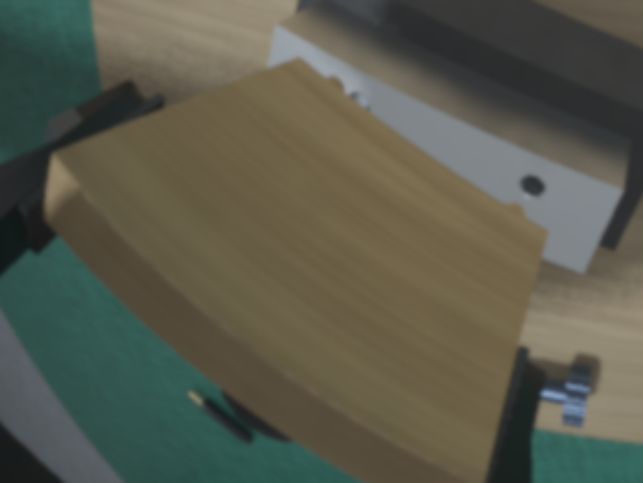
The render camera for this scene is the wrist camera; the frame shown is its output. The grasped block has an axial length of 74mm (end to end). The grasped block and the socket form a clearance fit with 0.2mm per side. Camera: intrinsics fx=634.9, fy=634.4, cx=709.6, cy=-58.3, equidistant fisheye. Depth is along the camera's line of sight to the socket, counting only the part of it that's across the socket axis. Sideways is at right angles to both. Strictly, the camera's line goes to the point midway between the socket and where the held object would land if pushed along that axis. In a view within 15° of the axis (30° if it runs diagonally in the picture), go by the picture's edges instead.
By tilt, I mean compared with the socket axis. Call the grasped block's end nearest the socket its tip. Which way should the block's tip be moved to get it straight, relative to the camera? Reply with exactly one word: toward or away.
toward

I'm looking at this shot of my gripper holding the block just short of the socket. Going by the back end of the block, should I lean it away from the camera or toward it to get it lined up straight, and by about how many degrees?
Away from the camera, 9°

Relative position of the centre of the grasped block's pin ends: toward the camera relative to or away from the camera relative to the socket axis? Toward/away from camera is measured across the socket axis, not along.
Toward

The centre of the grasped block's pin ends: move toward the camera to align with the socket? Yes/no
No

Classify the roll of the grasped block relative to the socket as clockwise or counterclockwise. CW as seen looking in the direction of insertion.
Clockwise

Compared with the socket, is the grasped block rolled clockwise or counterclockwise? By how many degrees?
Clockwise, 10 degrees

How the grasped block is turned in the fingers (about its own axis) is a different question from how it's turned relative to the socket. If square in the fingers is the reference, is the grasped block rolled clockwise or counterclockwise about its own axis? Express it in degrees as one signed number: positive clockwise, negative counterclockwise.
0
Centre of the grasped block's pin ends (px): (421,151)
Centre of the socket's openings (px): (442,146)
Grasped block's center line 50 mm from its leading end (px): (312,267)
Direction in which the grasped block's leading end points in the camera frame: [-0.11, -0.02, 0.99]
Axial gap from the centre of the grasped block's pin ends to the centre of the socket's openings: 14.7 mm
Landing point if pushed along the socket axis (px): (444,121)
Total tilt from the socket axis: 9 degrees
